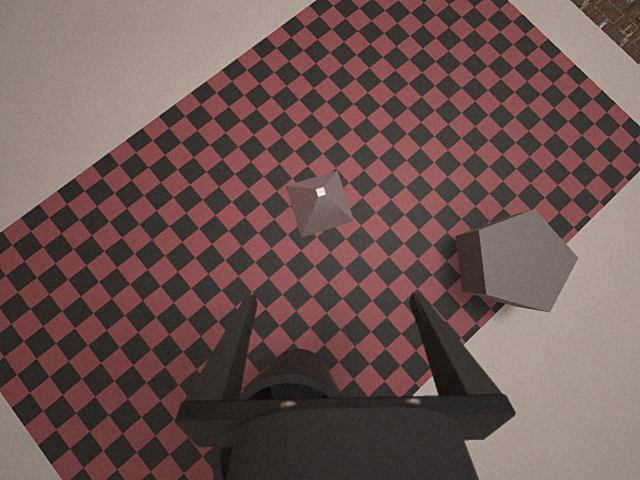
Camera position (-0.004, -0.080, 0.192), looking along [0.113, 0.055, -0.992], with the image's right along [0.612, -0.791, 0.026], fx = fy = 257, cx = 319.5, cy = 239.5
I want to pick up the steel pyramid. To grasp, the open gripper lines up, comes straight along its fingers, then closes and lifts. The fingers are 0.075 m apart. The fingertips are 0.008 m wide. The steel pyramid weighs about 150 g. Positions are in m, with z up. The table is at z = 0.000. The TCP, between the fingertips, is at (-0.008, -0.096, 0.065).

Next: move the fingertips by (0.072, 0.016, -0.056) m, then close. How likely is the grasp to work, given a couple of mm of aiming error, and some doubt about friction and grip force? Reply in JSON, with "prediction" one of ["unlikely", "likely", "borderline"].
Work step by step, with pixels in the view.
Open fingertips: (318, 197) and (419, 197)
Their height above the table: 0.009 m
Way in: a finger hits the steel pyramid at (314, 205).
Answer: {"prediction": "unlikely"}

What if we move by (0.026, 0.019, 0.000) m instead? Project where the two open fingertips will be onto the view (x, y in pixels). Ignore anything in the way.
(261, 233) and (410, 232)

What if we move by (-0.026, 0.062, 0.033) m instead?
(55, 261) and (266, 259)

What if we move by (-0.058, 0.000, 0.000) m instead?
(174, 402) and (338, 398)

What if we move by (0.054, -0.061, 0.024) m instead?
(448, 292) and (629, 290)

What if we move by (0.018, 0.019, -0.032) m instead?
(263, 251) and (383, 250)

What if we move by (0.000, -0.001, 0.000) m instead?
(258, 300) and (411, 298)

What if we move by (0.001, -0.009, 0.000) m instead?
(272, 308) and (426, 306)
